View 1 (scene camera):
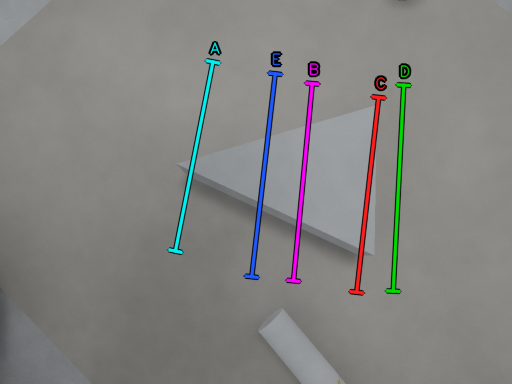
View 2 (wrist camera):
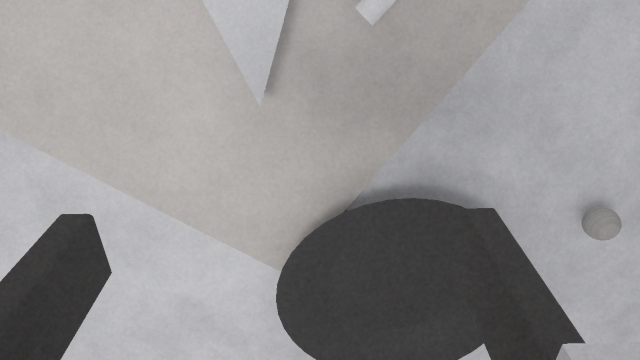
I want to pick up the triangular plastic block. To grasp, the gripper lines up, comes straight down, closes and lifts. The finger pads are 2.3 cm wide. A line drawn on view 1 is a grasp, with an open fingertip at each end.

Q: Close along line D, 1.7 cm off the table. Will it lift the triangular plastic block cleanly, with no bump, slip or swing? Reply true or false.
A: false
